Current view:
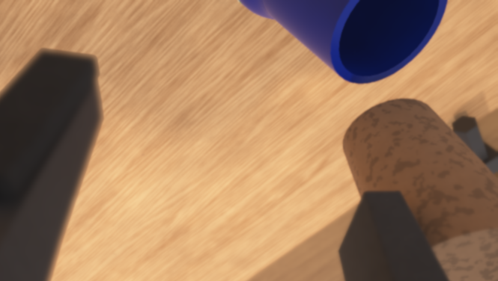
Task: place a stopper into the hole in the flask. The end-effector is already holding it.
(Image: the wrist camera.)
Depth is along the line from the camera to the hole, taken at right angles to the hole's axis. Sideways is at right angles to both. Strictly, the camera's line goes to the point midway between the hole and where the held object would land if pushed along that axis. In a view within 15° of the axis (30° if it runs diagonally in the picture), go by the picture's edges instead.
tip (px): (387, 135)
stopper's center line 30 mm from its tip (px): (451, 239)
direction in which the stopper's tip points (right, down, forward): [0.01, -0.70, 0.72]
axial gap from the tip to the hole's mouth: 11 mm
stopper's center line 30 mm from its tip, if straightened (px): (493, 233)
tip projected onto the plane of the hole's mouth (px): (359, 109)

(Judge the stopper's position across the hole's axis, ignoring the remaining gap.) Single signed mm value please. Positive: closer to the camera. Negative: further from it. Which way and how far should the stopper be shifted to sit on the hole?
12

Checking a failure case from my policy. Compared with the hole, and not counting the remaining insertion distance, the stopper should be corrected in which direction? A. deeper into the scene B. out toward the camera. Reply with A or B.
B

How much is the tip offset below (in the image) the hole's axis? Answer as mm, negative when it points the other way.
17

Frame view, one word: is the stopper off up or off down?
down

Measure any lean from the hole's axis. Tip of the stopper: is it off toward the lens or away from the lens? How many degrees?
Away from the lens, 12°

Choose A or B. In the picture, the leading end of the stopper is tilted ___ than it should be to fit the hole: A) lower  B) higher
B
